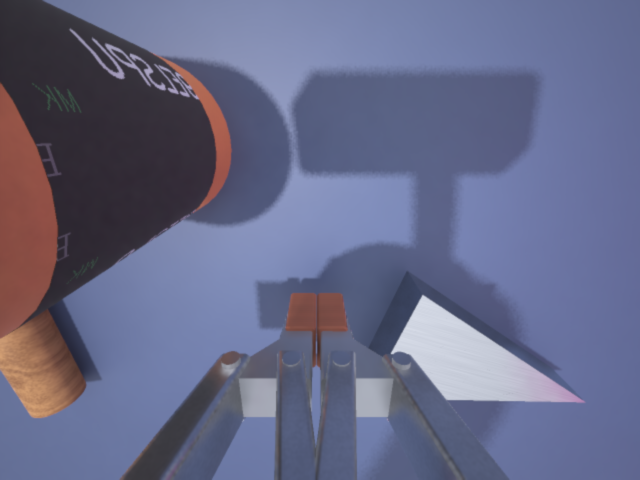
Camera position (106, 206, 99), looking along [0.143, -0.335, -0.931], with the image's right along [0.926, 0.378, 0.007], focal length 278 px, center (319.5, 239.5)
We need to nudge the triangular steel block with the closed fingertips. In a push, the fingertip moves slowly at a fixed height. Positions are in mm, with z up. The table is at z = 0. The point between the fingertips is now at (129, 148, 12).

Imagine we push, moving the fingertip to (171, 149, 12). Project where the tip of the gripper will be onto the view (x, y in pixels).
(417, 343)

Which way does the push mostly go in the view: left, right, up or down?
right

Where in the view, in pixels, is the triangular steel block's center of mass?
(450, 351)

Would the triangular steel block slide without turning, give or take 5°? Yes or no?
Yes
